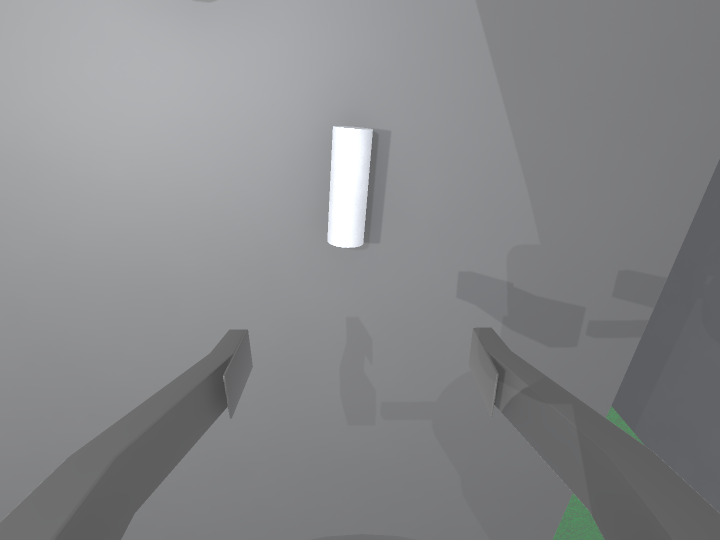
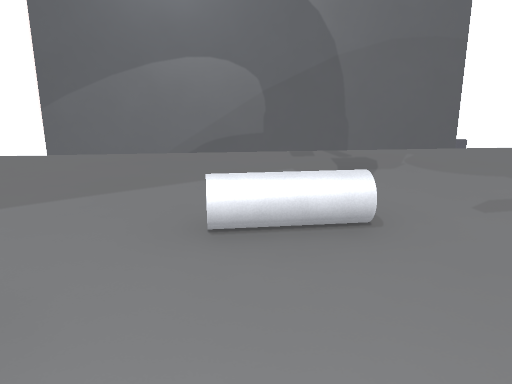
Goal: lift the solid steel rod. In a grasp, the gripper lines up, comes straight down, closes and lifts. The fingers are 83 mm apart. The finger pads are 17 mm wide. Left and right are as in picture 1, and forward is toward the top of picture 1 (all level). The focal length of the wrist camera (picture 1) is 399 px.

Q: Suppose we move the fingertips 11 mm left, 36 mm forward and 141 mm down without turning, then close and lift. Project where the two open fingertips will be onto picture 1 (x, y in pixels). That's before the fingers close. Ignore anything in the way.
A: (281, 184) and (405, 183)

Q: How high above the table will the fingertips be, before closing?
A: 4 mm

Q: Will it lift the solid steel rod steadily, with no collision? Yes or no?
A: Yes
